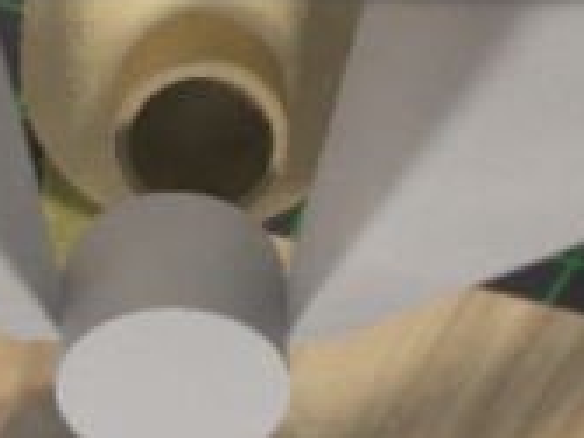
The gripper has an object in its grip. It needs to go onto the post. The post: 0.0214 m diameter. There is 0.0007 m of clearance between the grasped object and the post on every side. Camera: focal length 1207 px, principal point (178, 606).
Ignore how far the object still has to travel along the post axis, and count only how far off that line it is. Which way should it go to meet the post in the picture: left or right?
Right
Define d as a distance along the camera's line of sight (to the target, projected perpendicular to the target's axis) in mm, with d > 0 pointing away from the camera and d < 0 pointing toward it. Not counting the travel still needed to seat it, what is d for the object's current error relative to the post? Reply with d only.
7.5
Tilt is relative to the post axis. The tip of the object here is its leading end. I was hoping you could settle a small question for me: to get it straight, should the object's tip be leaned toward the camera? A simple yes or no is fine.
No
